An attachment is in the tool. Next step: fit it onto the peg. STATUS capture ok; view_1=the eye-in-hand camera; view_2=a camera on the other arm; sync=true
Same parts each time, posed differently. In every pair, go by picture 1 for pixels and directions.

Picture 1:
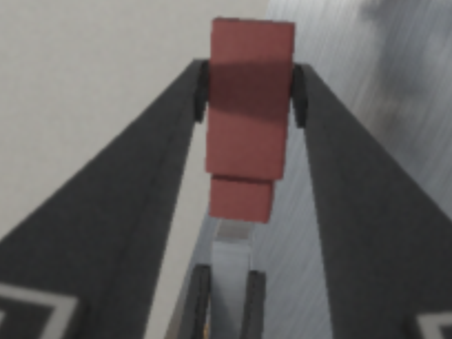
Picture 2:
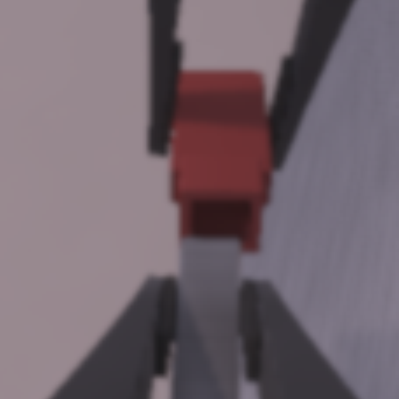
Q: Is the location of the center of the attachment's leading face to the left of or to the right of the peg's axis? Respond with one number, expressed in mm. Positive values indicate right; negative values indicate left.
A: 2

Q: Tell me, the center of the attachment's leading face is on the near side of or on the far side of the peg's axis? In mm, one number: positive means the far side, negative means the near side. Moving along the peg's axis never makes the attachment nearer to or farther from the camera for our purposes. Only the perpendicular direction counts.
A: -1
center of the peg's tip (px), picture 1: (234, 229)

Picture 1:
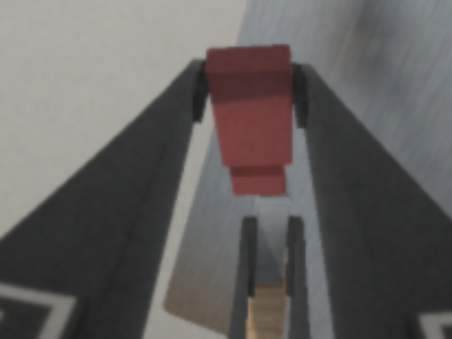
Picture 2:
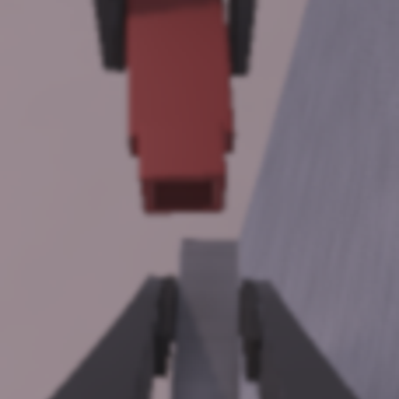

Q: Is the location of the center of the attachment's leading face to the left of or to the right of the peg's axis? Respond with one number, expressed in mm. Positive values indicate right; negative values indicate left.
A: -5

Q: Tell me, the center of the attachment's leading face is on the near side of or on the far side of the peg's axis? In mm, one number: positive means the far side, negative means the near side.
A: -6
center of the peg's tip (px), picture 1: (274, 184)

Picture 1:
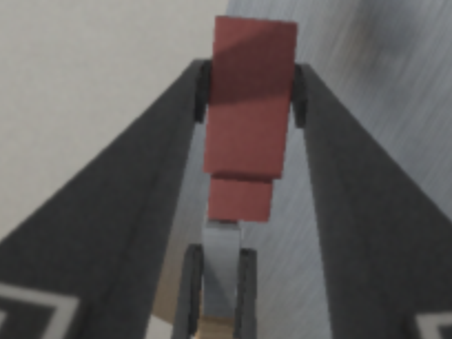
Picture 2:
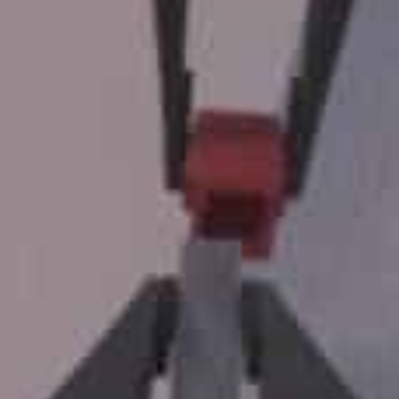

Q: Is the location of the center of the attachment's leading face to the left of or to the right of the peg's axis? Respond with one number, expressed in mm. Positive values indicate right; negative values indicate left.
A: 4

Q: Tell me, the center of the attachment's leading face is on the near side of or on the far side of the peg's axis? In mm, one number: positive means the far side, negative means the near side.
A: -4
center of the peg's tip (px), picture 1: (224, 212)

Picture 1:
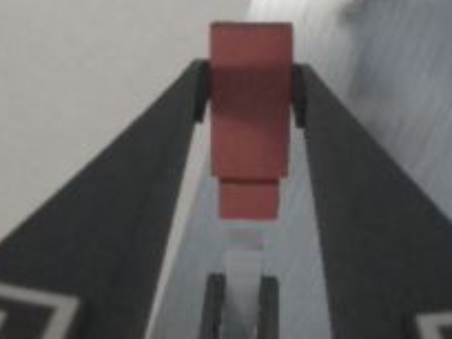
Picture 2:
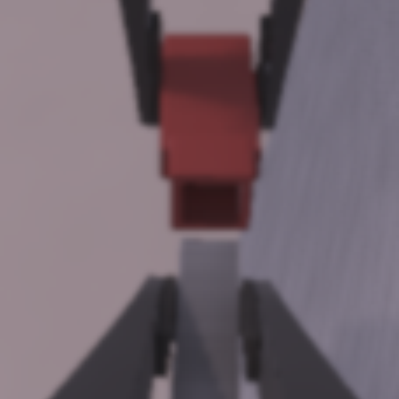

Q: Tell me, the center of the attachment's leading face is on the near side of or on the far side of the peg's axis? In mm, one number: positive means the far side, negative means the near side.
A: -2
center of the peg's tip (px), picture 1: (245, 236)

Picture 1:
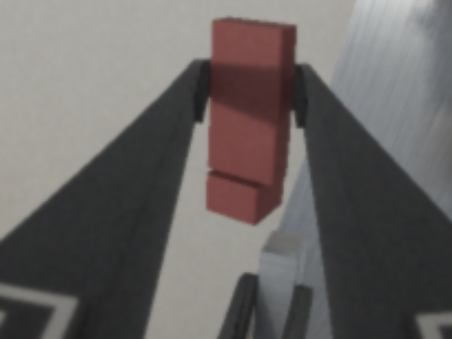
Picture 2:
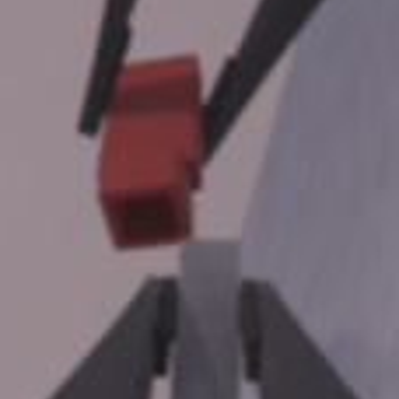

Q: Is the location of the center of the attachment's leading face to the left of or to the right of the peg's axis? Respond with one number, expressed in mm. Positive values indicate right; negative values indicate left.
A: -12

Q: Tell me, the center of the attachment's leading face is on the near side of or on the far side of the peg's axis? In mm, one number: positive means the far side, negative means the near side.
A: 3
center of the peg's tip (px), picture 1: (285, 241)

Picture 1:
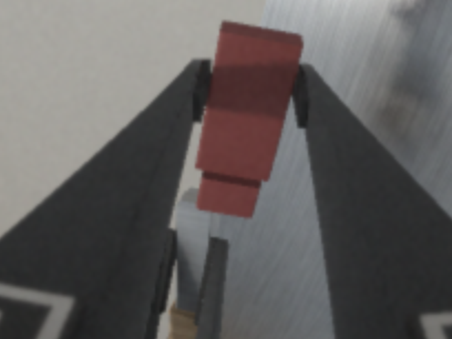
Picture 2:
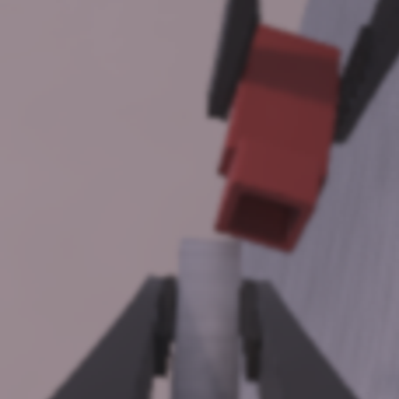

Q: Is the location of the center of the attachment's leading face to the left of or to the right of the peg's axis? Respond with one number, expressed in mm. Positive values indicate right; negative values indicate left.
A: 8

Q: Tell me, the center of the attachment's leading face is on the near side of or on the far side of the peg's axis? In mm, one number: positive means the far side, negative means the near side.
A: -8
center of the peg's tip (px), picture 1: (198, 196)
